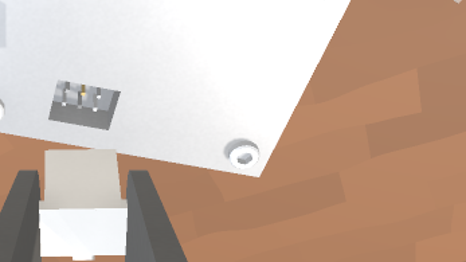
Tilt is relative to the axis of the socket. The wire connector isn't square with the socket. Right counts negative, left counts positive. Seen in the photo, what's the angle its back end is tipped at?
-1.8°
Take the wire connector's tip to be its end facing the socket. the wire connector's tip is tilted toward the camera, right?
no
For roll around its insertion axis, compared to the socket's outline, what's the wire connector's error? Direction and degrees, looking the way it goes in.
Counterclockwise 12.5°
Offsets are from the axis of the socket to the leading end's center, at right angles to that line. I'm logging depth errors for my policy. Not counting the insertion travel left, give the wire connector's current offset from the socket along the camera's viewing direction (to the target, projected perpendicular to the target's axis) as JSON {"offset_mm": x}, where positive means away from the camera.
{"offset_mm": -5.8}
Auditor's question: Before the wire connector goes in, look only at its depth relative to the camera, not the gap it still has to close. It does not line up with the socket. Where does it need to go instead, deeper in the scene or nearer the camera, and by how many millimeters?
Deeper in the scene, 5.8 mm
